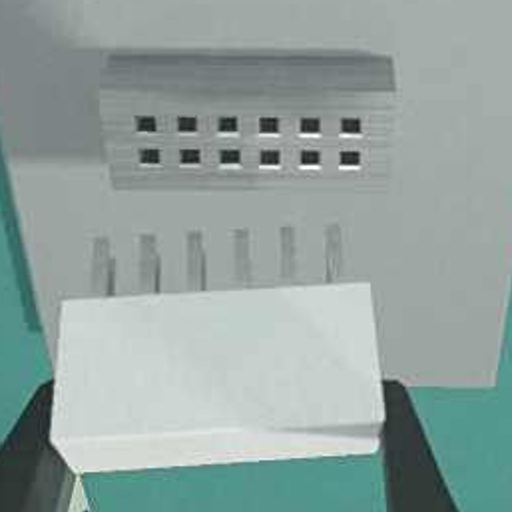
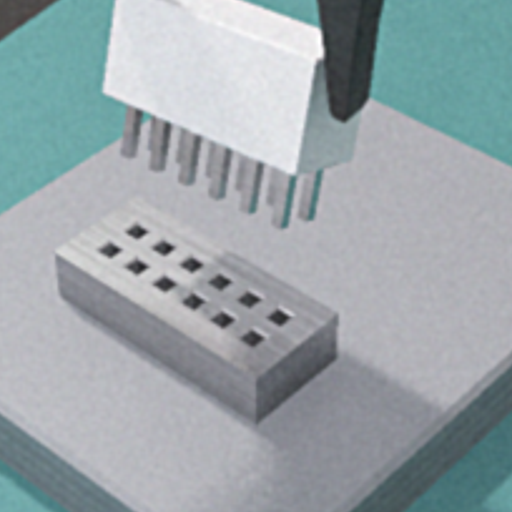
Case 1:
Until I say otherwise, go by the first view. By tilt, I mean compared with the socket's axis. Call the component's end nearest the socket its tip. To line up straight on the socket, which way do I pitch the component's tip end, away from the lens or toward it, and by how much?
Away from the lens, 19°
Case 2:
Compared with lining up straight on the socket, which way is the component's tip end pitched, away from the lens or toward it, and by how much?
Toward the lens, 19°
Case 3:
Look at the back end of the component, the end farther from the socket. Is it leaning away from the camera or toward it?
Away
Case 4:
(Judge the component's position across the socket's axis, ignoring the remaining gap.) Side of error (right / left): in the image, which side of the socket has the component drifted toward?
Left
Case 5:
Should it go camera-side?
Yes.
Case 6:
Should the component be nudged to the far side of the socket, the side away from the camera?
No
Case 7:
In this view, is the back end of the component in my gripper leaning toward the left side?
No
